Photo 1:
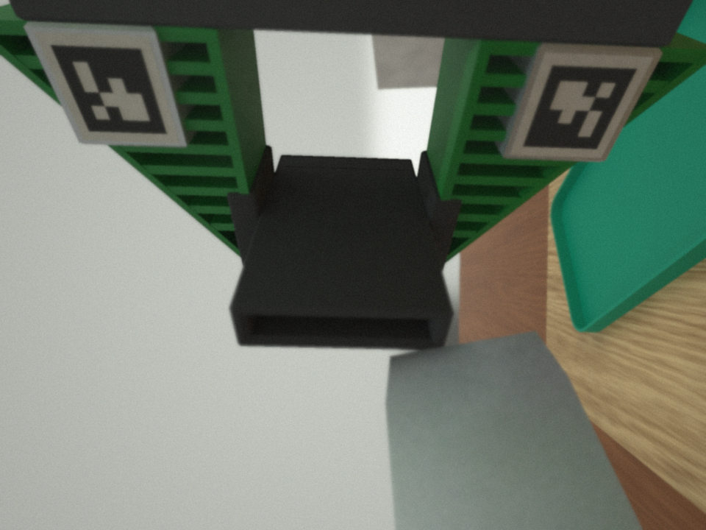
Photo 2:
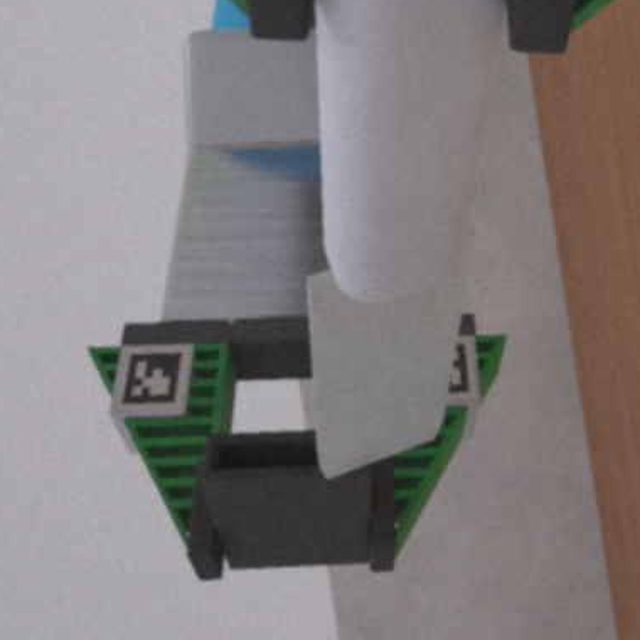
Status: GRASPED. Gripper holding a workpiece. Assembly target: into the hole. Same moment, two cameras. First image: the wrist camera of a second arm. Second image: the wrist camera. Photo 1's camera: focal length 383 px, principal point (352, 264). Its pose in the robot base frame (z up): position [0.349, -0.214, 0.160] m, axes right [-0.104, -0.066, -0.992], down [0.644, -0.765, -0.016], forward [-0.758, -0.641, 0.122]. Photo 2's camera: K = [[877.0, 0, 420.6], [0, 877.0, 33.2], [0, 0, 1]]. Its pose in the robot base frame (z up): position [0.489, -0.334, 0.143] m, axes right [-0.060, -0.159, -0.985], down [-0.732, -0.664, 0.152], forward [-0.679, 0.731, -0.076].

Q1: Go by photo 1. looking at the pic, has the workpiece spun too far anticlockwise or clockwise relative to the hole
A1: anticlockwise

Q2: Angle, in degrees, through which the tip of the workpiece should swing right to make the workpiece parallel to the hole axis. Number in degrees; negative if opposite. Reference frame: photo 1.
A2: 0.2

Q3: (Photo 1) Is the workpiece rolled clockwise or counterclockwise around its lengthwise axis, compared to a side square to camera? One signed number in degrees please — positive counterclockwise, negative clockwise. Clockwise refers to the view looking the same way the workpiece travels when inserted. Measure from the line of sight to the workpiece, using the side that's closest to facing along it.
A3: -3.4

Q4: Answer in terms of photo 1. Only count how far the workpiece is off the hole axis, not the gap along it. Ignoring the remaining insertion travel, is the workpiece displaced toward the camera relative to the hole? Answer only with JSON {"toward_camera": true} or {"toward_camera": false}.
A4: {"toward_camera": false}

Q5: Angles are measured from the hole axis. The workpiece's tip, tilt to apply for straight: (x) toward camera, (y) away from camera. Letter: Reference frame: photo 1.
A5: y
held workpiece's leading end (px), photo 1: (460, 344)
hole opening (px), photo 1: (341, 331)
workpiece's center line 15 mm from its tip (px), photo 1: (486, 443)
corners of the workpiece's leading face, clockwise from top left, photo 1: (392, 355), (533, 331), (533, 333), (392, 357)
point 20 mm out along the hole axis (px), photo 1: (338, 470)
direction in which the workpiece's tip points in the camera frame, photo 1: [-0.01, -0.67, 0.74]
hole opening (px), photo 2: (287, 452)
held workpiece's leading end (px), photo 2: (380, 457)
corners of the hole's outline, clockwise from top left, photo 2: (216, 443), (359, 437), (359, 462), (213, 468)
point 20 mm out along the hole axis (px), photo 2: (281, 406)
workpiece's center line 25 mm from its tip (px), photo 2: (384, 403)
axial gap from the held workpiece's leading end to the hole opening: 1 mm
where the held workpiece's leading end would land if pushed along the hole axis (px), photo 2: (380, 458)
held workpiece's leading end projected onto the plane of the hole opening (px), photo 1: (459, 341)

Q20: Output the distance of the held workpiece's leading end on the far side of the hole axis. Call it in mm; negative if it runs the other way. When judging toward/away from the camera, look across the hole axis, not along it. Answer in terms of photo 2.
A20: -3

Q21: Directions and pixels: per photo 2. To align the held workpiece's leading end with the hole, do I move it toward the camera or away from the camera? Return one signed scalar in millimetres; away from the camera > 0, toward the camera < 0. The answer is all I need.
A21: 3
